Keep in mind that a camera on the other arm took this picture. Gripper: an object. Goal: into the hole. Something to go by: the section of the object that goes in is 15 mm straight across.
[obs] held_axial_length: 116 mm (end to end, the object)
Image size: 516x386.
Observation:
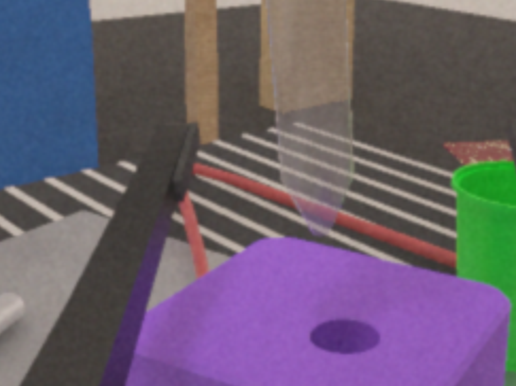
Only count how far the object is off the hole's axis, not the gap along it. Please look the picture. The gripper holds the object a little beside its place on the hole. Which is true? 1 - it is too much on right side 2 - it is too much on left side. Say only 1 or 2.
2
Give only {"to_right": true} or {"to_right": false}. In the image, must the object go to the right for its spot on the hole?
{"to_right": true}
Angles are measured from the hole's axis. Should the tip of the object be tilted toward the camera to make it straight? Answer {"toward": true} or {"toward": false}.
{"toward": true}
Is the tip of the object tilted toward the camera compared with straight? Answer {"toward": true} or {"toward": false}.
{"toward": false}
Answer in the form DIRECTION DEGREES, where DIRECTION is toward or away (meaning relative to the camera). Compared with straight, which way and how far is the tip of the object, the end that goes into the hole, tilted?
away 8
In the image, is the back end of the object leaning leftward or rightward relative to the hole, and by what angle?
Leftward, 4°
